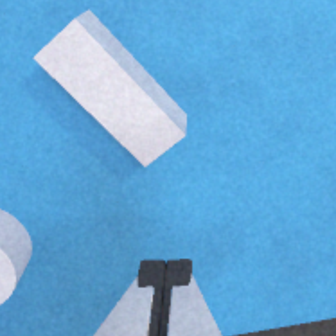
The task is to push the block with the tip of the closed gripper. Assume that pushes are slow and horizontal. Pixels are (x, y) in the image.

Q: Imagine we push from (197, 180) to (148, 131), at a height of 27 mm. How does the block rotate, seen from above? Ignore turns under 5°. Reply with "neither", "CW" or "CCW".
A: neither
